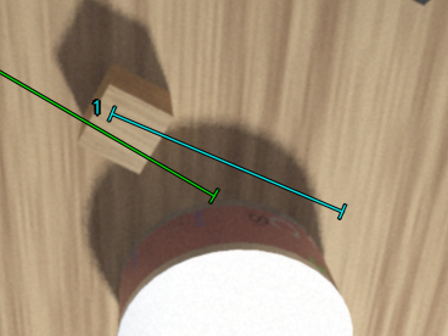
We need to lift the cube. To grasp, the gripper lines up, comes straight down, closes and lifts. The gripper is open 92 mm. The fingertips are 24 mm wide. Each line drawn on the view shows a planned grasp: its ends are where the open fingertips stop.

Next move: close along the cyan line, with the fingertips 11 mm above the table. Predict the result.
A finger hits the cube on the way in.
